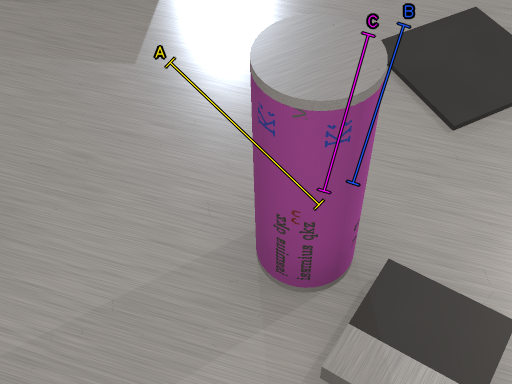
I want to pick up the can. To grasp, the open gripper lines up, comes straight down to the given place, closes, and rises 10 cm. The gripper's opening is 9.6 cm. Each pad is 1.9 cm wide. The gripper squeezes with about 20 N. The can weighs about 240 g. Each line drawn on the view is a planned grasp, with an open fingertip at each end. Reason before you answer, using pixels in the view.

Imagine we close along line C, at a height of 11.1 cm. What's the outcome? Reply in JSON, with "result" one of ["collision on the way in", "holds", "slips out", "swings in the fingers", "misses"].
Open fingertips: [324, 190] and [368, 34]
Way in: clear.
The fingers overlap it by 2.3 cm from their tips.
Width at the pads: 5.1 cm
Once gripped, the pads press on it about 10° from head-on.
Weight: about 240 g
Center of mass: [310, 169], 1.4 cm horizontally from the middle of where it's gripped
The pads can hold that.
Answer: {"result": "holds"}
